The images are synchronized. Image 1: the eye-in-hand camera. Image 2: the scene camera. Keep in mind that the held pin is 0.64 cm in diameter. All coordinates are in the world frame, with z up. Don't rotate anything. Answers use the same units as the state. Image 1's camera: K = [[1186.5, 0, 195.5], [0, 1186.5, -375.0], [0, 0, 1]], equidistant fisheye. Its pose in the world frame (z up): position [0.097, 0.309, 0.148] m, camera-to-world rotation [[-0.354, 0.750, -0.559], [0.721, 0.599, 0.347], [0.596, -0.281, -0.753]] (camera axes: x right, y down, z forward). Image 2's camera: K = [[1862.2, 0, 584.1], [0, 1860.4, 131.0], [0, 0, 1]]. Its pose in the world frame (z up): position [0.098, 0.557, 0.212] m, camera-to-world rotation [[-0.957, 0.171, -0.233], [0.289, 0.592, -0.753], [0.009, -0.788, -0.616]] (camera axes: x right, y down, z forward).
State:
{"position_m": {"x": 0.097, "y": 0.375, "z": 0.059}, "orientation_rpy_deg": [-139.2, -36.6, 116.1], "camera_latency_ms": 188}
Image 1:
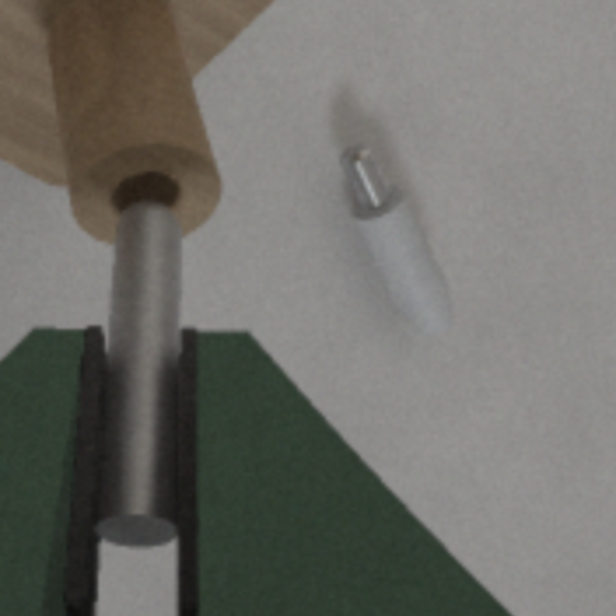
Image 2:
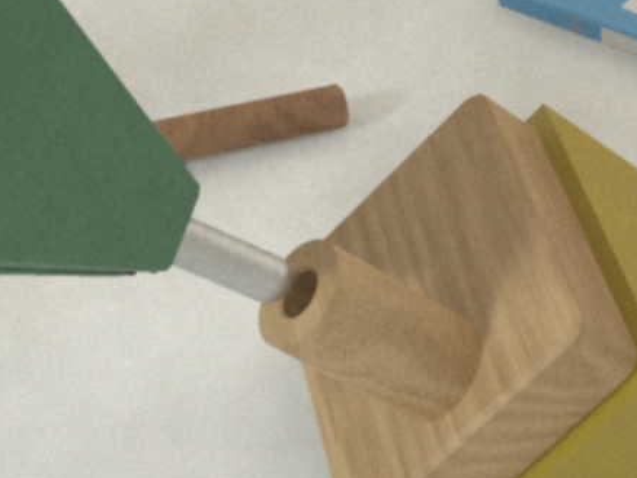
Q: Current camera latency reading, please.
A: 188 ms

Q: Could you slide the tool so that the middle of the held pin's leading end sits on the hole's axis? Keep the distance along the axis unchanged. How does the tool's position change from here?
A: {"x": 0.000, "y": 0.000, "z": 0.000}

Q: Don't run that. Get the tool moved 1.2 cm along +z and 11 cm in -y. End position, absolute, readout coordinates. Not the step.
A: {"x": 0.097, "y": 0.265, "z": 0.071}
